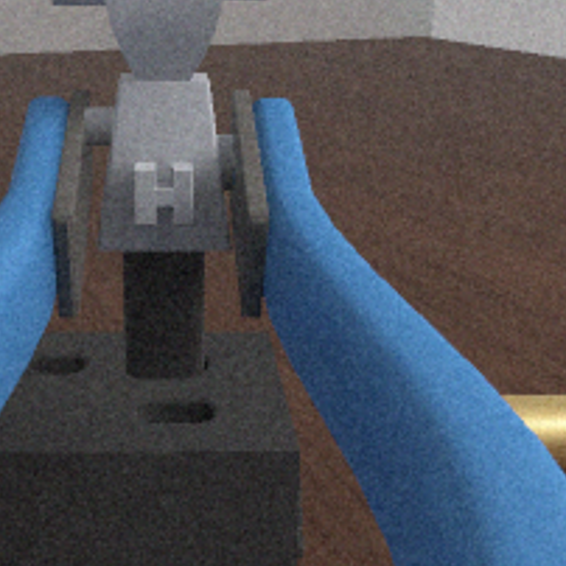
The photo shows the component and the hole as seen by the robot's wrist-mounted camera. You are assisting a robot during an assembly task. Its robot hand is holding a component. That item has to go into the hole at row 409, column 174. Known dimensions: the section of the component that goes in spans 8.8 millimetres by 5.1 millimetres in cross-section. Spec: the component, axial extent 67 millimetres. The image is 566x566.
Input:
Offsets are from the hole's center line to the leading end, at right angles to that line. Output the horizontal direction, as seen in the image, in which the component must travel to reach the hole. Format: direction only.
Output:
right

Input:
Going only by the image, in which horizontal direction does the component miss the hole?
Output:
Leftward

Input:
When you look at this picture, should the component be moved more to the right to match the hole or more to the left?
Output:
right

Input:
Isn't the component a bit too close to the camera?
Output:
Yes

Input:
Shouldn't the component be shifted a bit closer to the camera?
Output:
No

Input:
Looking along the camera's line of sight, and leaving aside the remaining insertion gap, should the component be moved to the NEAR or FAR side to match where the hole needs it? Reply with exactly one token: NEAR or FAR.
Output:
FAR
